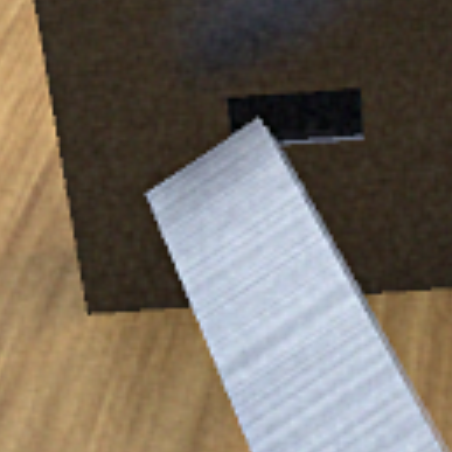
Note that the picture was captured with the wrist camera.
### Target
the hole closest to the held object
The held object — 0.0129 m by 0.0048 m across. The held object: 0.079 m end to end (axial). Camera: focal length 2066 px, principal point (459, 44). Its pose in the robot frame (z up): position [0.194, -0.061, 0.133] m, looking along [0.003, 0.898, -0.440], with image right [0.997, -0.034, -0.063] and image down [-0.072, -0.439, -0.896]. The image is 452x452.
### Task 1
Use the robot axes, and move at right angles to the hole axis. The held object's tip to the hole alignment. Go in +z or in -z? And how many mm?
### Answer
-z, 2.1 mm

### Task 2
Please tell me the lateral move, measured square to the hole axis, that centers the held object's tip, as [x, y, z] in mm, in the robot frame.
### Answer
[6.8, 0.0, -2.1]

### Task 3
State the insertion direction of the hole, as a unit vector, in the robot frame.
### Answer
[0.00, 1.00, 0.00]

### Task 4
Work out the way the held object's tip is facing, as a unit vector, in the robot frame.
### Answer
[-0.29, 0.96, 0.00]

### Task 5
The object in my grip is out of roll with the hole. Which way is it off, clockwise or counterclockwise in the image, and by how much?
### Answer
Counterclockwise, by 25°.

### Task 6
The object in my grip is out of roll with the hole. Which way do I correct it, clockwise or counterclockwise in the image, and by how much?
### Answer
Clockwise, by 25°.

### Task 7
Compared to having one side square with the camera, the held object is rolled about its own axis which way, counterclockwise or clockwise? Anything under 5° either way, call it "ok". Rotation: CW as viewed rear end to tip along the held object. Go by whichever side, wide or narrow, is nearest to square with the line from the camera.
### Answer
counterclockwise

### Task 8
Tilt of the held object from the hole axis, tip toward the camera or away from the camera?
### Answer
away

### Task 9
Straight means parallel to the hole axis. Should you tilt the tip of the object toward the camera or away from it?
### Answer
toward

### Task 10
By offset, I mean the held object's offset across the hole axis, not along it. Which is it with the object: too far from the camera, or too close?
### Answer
Too close to the camera, 0.7 mm.

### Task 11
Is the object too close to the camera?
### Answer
Yes.

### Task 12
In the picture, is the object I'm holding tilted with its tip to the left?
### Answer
Yes

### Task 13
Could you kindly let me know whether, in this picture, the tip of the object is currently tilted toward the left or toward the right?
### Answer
The tip is tilted toward the left.

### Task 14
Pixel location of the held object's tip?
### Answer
(215, 173)

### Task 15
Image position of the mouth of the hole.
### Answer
(294, 118)

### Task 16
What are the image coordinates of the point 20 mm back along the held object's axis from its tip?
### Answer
(266, 277)

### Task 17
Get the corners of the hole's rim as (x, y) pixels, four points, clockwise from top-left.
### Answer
(225, 99), (357, 90), (362, 136), (231, 146)

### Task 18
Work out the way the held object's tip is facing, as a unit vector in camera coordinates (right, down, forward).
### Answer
[-0.32, -0.40, 0.86]

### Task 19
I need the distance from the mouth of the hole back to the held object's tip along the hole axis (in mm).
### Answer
14.1 mm

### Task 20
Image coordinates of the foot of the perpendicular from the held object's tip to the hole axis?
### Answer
(289, 187)

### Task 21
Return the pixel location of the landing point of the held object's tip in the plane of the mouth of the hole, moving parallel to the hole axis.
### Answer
(225, 104)

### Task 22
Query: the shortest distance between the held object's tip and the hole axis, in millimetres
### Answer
7.1 mm
